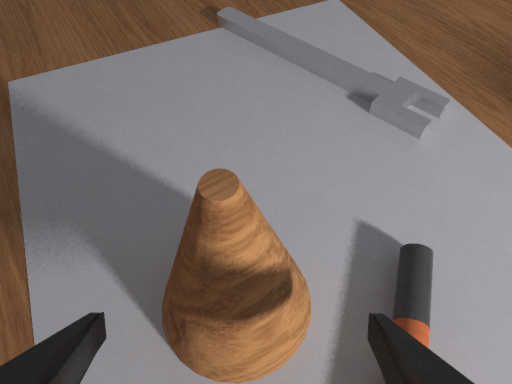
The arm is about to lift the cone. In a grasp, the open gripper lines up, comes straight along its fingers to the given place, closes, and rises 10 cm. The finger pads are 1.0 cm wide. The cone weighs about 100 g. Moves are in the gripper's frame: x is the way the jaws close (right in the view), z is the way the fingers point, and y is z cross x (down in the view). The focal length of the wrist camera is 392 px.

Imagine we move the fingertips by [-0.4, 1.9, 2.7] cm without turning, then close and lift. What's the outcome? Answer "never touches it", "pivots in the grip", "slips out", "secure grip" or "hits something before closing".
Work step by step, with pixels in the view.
Open fingertips: [125, 329] and [340, 330]
Their height above the table: 1.9 cm
Way in: clear.
The fingers overlap it by 1.3 cm from their tips.
They meet a corner or a slope.
That's too steep for friction to hold.
Answer: slips out
